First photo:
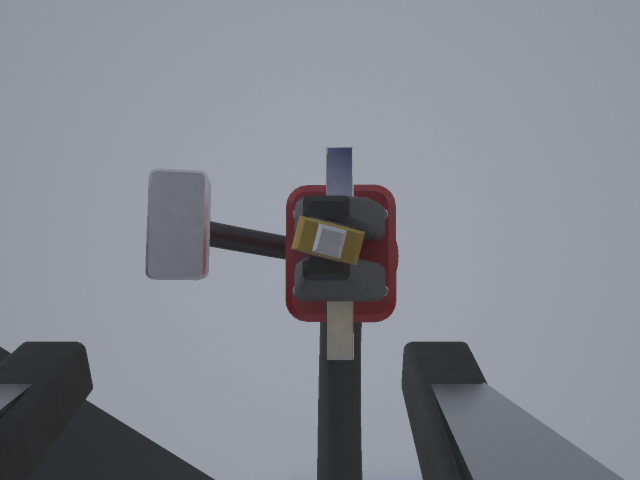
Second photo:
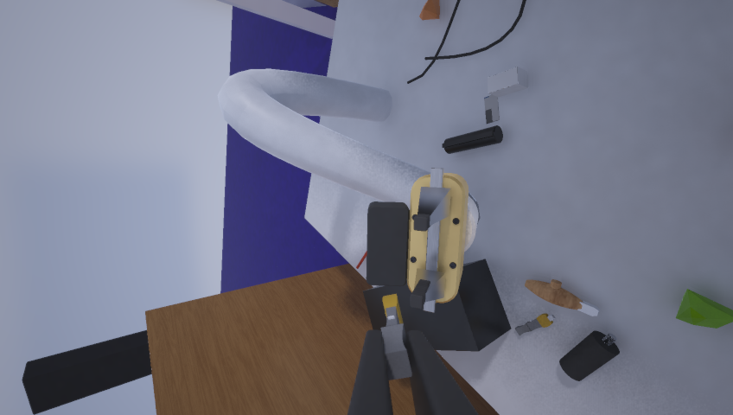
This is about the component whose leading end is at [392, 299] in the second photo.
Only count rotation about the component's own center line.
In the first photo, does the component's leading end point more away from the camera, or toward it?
Toward
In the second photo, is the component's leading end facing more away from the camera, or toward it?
Away
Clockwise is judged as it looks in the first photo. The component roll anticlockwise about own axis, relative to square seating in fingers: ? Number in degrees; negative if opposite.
-14.1
